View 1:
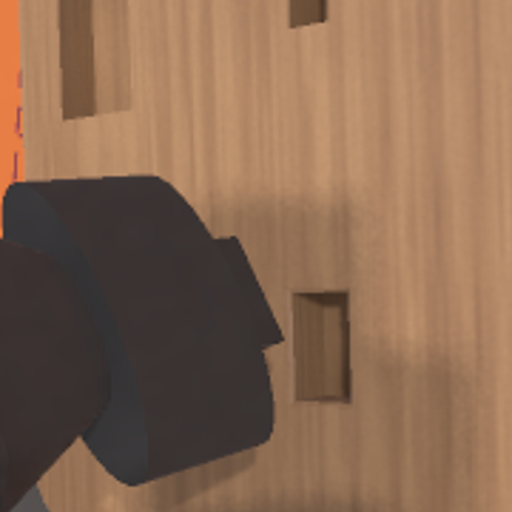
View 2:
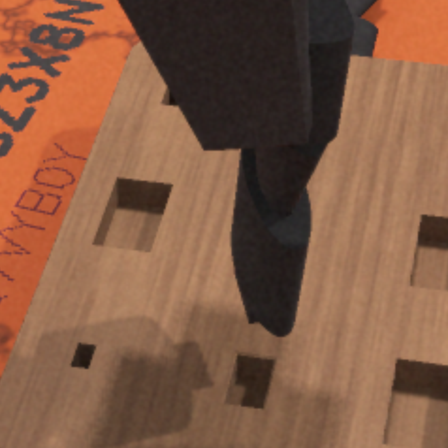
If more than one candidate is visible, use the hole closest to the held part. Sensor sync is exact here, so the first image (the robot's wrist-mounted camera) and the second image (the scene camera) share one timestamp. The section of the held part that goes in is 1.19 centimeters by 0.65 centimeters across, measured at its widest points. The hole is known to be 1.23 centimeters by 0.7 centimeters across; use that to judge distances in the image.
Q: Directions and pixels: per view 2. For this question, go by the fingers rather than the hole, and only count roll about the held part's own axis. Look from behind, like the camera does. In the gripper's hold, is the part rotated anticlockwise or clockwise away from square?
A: It's rotated anticlockwise by 24 degrees.
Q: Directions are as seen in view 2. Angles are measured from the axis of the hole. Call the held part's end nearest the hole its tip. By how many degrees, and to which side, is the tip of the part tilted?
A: 4° to the left
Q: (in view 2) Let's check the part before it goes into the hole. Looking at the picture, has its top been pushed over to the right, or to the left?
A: Right
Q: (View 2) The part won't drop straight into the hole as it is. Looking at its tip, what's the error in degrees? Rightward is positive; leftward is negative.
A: -4°
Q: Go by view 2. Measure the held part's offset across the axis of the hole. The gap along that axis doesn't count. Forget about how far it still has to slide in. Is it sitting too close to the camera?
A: No
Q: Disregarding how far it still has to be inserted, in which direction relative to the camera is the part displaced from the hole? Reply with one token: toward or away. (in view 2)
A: away
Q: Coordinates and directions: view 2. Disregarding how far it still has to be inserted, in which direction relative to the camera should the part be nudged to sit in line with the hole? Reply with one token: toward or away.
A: toward
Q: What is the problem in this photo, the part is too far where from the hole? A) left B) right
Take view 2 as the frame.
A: B
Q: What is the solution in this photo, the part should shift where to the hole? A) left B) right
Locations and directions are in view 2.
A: A
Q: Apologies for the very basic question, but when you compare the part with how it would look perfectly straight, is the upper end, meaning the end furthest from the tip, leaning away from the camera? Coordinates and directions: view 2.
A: No
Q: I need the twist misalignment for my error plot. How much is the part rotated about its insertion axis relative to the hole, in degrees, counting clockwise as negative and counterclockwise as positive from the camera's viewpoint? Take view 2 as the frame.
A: 23°
